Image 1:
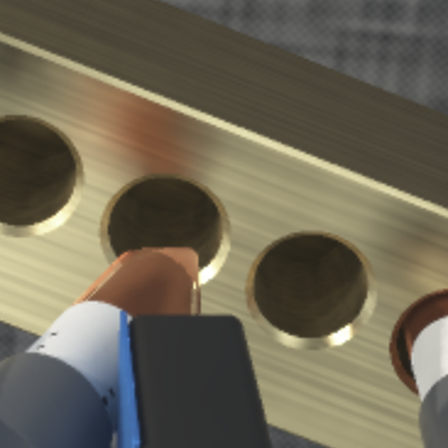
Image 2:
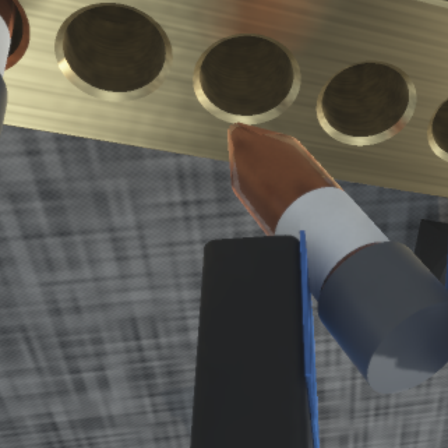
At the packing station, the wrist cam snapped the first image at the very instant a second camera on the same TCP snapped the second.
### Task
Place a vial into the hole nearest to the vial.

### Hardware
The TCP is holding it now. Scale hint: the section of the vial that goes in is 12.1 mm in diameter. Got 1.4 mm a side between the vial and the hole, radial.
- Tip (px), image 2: (236, 131)
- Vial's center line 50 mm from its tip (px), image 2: (418, 348)
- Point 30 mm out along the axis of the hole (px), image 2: (263, 205)
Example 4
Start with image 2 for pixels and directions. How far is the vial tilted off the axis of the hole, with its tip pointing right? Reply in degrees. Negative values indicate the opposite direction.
-22
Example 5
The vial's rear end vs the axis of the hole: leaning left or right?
Right
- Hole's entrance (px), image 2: (247, 81)
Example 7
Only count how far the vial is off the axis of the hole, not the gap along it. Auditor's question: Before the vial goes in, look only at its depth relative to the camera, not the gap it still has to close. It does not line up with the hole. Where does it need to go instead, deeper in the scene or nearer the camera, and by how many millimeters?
Nearer the camera, 2.1 mm
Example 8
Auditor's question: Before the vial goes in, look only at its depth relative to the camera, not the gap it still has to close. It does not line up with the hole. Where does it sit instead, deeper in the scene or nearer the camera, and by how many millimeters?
Deeper in the scene, 2.1 mm
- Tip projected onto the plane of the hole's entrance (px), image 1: (186, 220)
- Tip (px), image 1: (187, 258)
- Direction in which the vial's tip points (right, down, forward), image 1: [0.42, -0.20, 0.89]
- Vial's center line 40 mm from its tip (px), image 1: (38, 428)
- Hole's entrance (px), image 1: (165, 234)
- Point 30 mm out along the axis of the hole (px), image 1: (162, 360)
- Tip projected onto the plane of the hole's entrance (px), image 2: (232, 93)
